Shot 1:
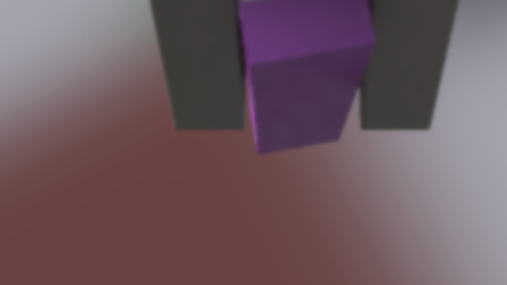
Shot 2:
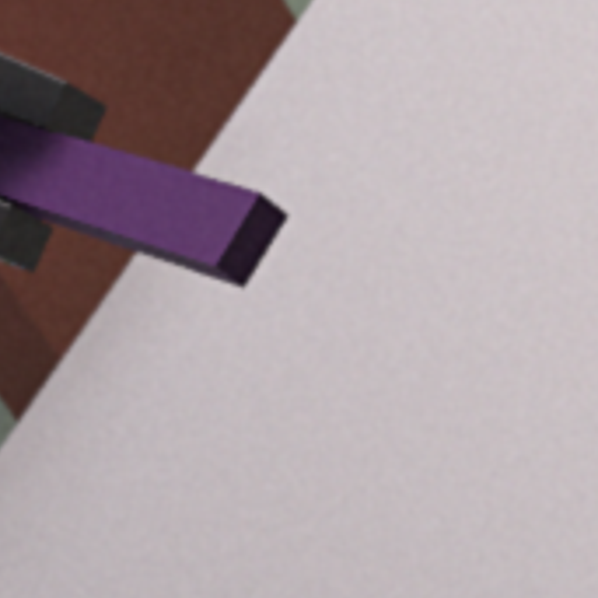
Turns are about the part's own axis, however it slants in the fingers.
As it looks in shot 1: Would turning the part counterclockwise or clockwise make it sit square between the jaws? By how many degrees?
Clockwise, 10°
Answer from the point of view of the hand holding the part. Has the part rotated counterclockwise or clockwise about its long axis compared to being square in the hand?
Counterclockwise
